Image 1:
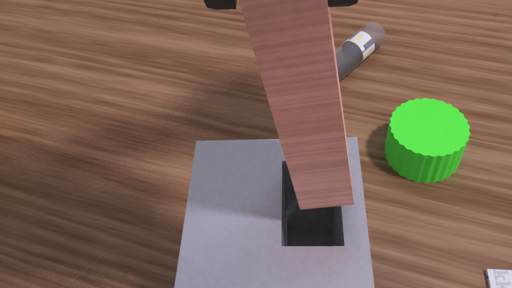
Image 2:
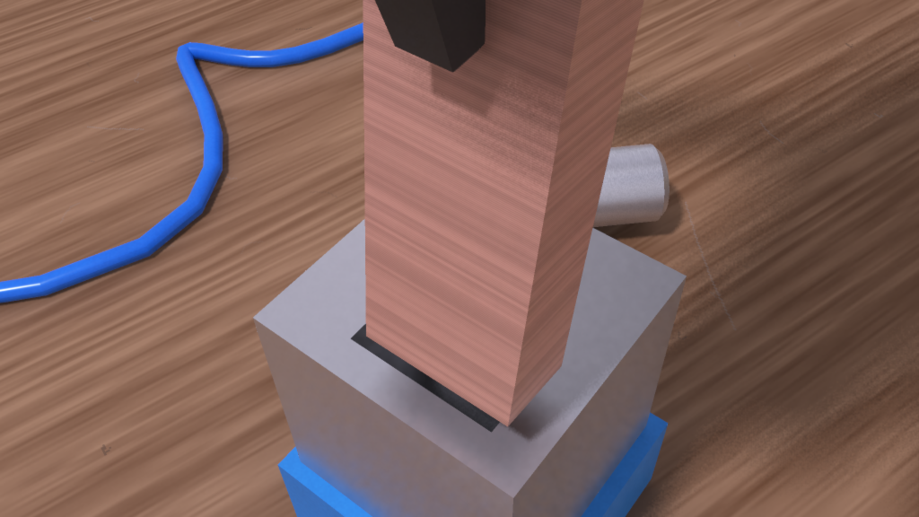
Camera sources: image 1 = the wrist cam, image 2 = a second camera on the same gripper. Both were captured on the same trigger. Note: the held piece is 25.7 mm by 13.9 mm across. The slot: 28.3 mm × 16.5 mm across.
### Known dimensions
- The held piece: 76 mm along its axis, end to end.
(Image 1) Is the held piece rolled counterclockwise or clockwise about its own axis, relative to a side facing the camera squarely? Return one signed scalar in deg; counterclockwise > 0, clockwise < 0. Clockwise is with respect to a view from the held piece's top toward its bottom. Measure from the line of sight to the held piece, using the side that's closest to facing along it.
-6

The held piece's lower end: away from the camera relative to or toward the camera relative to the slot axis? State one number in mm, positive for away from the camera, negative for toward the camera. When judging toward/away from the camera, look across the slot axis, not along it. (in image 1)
5.7

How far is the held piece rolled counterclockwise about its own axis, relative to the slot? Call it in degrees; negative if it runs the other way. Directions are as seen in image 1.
1

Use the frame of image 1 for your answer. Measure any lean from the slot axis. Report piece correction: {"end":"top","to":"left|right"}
{"end":"top","to":"right"}

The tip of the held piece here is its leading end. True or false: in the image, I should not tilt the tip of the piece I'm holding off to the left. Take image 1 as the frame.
False
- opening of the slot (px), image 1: x=311, y=200
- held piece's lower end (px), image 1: x=324, y=168
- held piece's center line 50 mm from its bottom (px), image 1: x=294, y=20
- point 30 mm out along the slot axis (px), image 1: x=311, y=131
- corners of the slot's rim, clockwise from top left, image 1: x=282, y=160, x=337, y=159, x=344, y=246, x=281, y=246
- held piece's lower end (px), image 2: x=462, y=352
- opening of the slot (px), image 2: x=450, y=348
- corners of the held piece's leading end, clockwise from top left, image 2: x=366, y=337, x=424, y=286, x=561, y=367, x=507, y=428
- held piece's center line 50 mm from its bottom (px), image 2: x=494, y=54
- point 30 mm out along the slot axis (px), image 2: x=444, y=219
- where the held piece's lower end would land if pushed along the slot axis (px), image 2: x=463, y=381
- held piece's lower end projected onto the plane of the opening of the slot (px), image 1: x=323, y=184
